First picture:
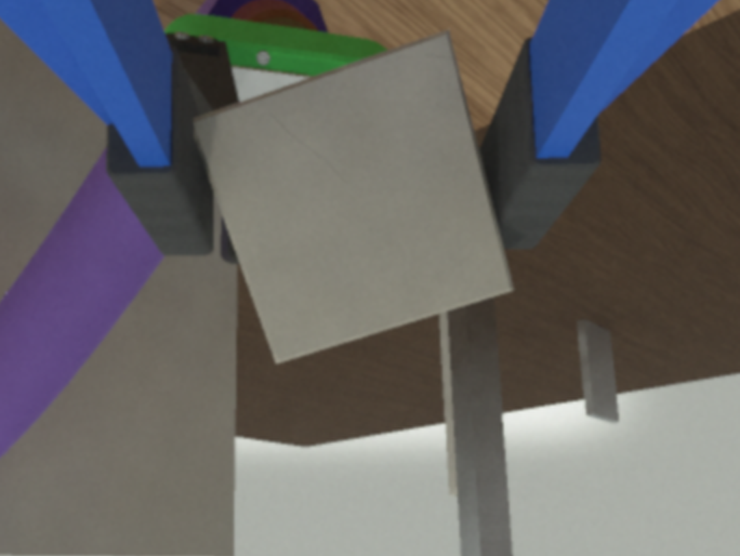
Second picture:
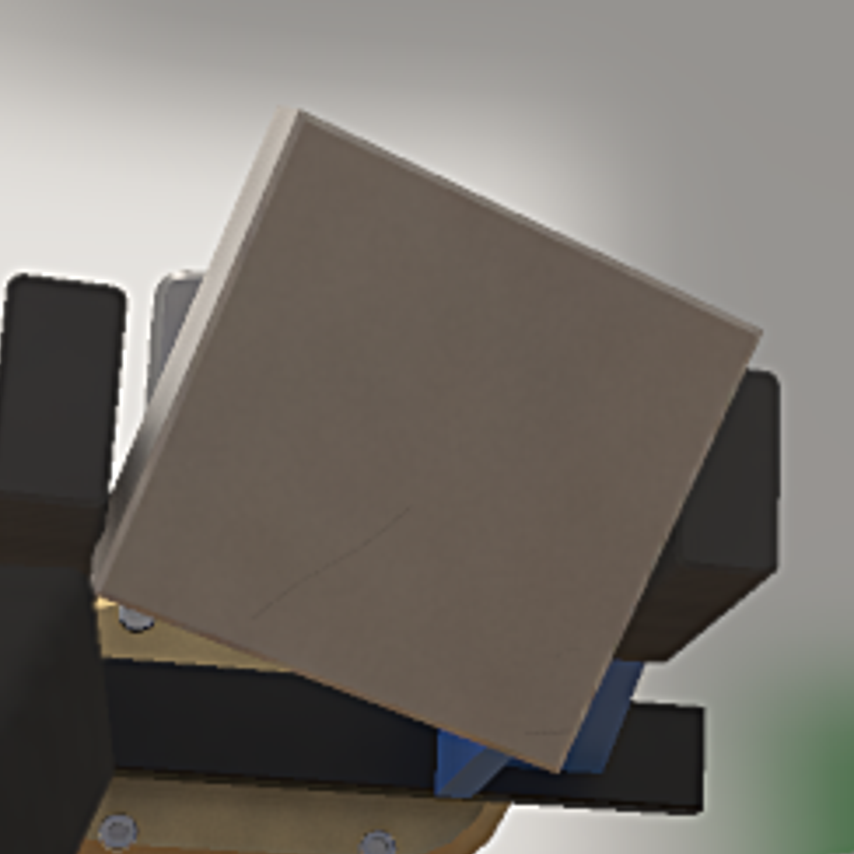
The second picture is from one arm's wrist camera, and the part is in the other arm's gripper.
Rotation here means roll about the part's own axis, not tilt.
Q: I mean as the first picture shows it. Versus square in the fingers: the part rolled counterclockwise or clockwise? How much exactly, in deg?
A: counterclockwise, 17°
